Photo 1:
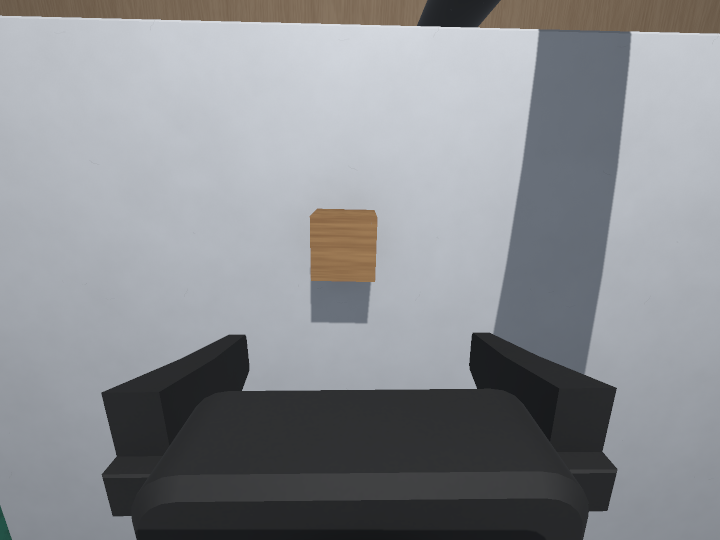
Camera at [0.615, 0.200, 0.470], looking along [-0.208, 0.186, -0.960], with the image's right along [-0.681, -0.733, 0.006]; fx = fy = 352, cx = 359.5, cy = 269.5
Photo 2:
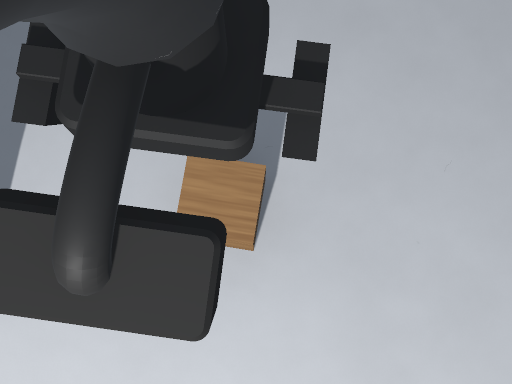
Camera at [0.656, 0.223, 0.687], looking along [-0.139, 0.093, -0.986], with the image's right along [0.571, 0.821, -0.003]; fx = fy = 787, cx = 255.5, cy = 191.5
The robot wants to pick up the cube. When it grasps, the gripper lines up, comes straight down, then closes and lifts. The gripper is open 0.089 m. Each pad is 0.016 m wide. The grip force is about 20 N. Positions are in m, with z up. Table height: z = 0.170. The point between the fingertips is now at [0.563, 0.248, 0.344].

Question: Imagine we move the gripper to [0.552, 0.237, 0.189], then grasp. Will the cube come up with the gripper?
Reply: No

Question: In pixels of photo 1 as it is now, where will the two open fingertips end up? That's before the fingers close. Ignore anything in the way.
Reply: [324, 258] and [432, 257]

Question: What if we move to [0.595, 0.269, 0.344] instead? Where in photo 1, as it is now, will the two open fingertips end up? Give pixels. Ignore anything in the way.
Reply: [150, 332] and [377, 330]

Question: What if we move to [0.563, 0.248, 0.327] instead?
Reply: [259, 332] and [458, 330]

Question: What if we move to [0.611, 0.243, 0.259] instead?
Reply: [236, 223] and [384, 222]

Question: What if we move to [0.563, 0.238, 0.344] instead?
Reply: [265, 336] and [490, 334]
